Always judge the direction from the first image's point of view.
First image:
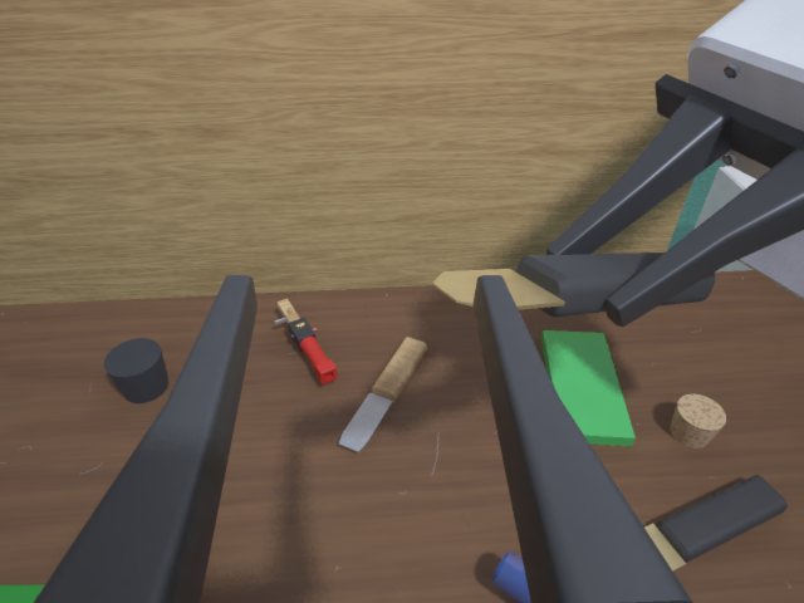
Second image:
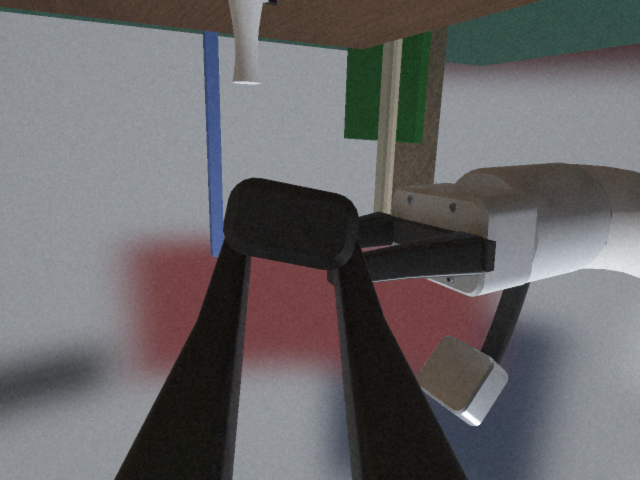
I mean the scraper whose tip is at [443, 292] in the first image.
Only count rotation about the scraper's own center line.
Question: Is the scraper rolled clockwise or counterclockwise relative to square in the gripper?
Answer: counterclockwise
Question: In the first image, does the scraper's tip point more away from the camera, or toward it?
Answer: toward
